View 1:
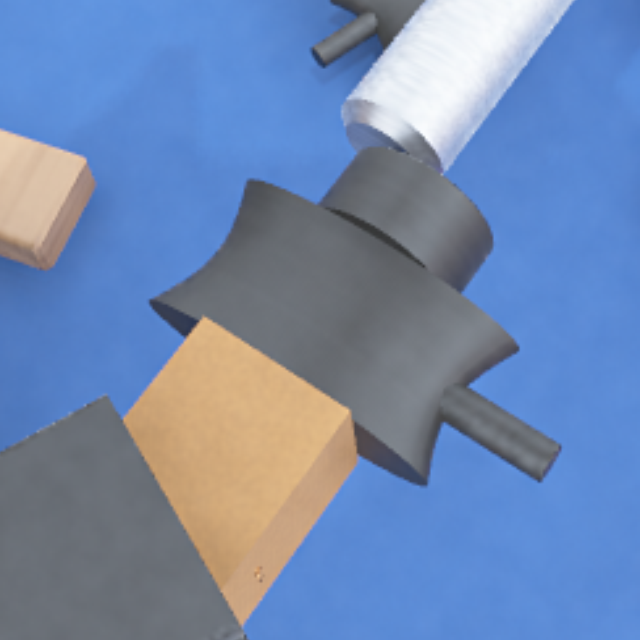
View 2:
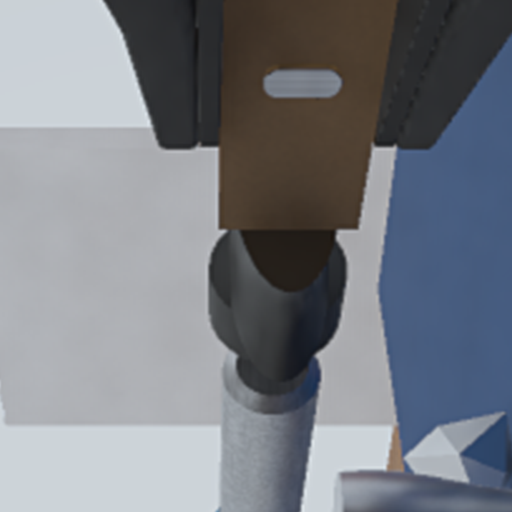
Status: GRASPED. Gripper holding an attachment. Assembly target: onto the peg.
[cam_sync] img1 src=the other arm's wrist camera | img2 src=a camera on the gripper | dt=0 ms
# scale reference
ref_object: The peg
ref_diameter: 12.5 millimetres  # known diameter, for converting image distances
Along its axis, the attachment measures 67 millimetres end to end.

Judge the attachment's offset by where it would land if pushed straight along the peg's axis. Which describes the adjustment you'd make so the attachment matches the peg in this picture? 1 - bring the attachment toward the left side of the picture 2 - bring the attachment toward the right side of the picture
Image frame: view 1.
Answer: 1
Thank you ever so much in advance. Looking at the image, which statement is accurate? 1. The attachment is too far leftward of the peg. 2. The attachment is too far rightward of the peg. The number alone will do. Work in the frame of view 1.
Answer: 2
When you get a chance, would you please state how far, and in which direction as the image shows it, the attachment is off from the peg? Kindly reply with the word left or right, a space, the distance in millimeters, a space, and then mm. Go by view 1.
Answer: right 6.4 mm
